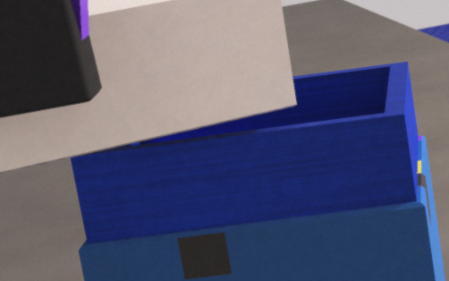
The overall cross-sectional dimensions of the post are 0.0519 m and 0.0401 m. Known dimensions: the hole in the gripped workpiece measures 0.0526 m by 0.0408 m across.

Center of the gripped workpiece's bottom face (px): (83, 122)
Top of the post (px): (251, 105)
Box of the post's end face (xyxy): [70, 61, 407, 157]
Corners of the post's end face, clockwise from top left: (122, 98), (407, 61), (404, 113), (70, 157)
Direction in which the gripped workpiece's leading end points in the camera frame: [0.12, 0.96, 0.24]
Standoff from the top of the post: 3.1 mm
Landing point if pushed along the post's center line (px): (87, 140)
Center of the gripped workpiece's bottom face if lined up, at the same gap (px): (248, 87)
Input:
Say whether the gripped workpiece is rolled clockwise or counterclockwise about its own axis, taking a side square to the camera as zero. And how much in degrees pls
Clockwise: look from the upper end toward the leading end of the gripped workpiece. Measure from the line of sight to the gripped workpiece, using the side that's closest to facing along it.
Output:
12° counterclockwise
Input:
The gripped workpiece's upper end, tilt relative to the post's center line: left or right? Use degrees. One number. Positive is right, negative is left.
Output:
0
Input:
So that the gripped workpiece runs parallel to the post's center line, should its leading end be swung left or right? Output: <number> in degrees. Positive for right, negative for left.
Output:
0
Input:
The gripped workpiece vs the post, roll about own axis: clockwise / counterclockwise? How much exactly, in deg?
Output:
27° counterclockwise
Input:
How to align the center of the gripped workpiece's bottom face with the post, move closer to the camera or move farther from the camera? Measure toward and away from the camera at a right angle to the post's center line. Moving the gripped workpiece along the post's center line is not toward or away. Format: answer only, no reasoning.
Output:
Farther
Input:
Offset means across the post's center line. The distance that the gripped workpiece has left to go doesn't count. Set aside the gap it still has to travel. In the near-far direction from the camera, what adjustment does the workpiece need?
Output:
Move it farther from the camera.
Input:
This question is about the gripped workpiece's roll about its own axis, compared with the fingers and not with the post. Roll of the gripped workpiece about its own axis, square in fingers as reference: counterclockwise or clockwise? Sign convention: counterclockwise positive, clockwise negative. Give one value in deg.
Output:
27
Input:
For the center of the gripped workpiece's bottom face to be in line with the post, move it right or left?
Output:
Right
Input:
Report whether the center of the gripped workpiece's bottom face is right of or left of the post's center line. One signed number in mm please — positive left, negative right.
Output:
27.0
